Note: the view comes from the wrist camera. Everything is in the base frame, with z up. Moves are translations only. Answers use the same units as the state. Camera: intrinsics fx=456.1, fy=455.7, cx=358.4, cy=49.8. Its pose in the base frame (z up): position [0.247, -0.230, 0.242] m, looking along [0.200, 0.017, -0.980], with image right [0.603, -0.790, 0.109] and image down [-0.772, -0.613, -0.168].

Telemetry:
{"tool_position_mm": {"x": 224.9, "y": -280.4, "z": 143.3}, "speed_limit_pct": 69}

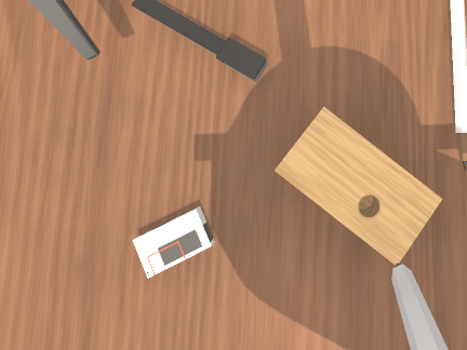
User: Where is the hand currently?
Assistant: {"x": 224.9, "y": -280.4, "z": 143.3}
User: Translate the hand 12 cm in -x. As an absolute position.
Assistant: {"x": 104.9, "y": -280.4, "z": 143.3}
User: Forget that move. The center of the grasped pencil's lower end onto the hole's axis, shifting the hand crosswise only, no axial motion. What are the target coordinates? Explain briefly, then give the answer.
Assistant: Now at {"x": 224.9, "y": -280.4, "z": 143.3}
Move by {"x": 10.9, "y": 21.5, "z": 0.0}
x: 224.9 + 10.9 = 235.8
y: -280.4 + 21.5 = -258.9
z: 143.3 + 0.0 = 143.3
=> {"x": 235.8, "y": -258.9, "z": 143.3}
